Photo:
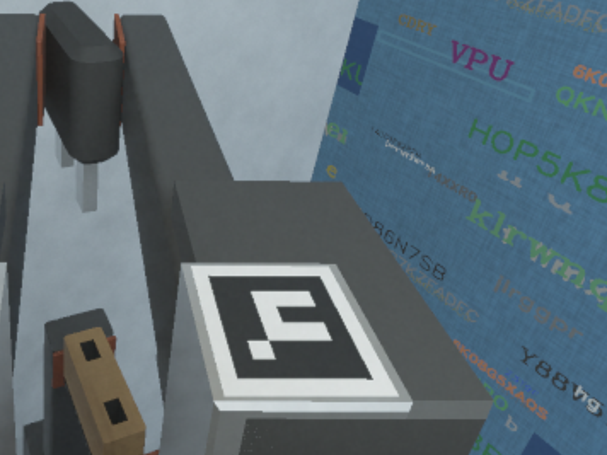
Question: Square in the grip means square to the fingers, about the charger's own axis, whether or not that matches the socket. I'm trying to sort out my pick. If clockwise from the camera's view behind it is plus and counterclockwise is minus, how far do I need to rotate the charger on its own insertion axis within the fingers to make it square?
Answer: 15.6°
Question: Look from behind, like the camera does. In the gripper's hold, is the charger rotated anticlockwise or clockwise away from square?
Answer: It's rotated anticlockwise by 15.6 degrees.
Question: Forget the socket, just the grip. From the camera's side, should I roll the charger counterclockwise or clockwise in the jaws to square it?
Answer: clockwise
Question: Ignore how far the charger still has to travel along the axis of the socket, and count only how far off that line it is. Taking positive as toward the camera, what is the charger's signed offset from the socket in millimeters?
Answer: -12.2 mm
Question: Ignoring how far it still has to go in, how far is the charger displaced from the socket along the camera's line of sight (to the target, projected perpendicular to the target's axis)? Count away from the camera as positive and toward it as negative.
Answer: +12.2 mm
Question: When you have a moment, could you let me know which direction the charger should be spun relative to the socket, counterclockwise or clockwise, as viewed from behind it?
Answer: Counterclockwise
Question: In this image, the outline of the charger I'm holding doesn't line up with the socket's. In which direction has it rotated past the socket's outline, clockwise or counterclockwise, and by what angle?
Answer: Clockwise, 2.6°.
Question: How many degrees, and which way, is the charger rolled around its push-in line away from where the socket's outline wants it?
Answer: 2.6° clockwise.
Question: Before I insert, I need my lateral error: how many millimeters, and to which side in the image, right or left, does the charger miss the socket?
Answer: 9.9 mm, left
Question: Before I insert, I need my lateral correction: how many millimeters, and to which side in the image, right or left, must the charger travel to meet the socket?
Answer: 9.9 mm, right
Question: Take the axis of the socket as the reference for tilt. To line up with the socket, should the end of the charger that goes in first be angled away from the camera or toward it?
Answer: away
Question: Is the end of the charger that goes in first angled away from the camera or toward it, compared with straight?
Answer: toward
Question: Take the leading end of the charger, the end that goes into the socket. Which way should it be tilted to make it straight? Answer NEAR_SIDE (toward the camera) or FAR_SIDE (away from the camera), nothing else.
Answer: FAR_SIDE
